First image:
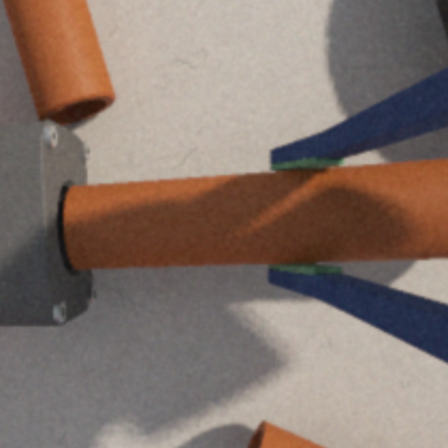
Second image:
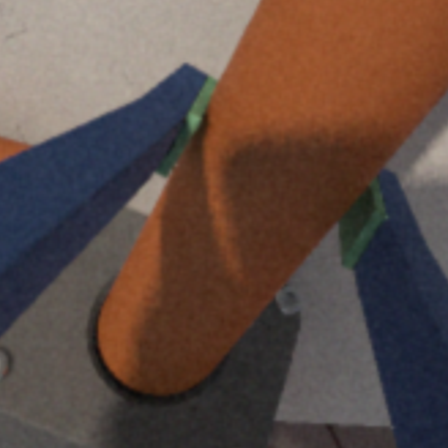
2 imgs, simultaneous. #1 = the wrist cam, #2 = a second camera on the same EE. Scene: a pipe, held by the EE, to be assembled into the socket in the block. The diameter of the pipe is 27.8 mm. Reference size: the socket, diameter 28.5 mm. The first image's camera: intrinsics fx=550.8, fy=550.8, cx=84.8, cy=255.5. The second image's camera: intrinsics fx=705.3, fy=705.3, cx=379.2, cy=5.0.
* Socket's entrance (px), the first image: (72, 227)
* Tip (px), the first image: (77, 227)
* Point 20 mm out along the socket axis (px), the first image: (131, 224)
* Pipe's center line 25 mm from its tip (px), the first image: (152, 224)
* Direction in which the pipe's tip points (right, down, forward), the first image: [-0.96, 0.03, 0.28]
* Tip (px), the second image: (165, 325)
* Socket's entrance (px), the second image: (163, 326)
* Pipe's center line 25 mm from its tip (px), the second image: (199, 274)
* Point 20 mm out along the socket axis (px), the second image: (190, 287)
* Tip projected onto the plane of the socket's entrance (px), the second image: (163, 328)
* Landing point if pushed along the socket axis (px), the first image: (72, 228)
